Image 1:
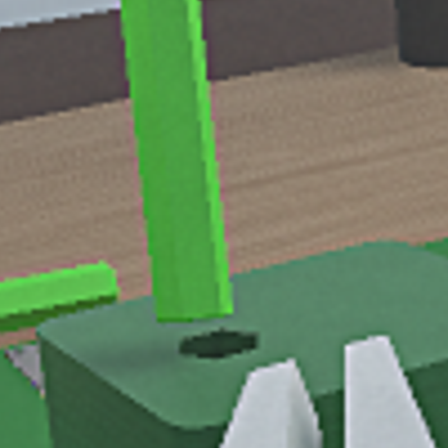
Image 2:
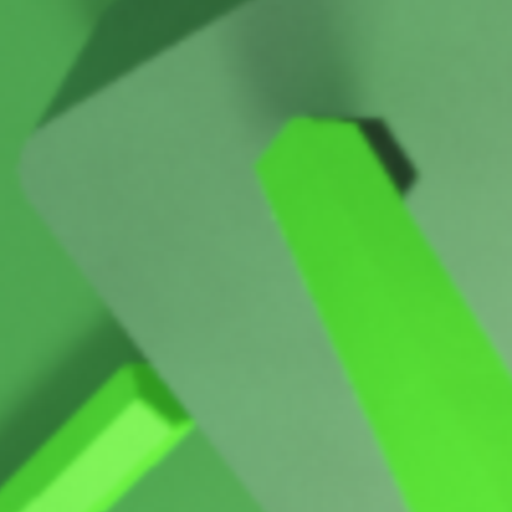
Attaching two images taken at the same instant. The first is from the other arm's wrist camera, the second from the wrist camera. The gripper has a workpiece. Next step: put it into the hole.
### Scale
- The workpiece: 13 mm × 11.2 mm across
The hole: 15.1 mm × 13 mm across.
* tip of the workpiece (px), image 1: (195, 319)
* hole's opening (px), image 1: (217, 342)
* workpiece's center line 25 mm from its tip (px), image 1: (178, 168)
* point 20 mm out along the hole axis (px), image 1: (206, 228)
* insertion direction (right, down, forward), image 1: [0.06, 0.94, 0.33]
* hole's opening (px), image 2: (347, 175)
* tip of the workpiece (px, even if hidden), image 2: (313, 169)
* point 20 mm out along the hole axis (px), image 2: (332, 256)
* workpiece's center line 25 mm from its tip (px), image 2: (362, 261)
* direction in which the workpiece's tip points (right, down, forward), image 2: [-0.30, -0.47, 0.83]
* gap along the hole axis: 5.5 mm
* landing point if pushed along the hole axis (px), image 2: (318, 149)
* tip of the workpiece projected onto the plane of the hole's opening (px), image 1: (198, 350)
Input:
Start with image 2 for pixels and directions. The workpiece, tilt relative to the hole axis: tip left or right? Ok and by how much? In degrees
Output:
left, 15°
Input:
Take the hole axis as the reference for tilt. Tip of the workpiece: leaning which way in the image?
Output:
Left
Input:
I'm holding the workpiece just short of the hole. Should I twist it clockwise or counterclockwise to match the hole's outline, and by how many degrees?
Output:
Counterclockwise, 12 degrees.
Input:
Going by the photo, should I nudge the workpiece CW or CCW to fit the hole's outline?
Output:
Nudge it 12° CCW.
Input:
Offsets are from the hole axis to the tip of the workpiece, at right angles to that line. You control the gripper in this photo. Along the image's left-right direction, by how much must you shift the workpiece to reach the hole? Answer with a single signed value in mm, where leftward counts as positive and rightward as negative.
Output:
-3.7 mm
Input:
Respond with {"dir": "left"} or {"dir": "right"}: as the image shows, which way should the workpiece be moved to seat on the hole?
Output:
{"dir": "right"}
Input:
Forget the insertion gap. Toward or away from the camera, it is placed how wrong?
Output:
Too much toward the camera
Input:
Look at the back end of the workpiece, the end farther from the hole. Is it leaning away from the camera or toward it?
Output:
Toward it
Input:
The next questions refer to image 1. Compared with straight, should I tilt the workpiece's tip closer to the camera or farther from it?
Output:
Farther from the camera.
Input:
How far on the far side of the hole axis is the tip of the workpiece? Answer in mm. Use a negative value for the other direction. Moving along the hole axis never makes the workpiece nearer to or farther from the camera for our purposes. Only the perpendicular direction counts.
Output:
-2.7
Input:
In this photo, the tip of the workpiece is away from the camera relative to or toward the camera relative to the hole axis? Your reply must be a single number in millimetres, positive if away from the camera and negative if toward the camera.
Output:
-2.7
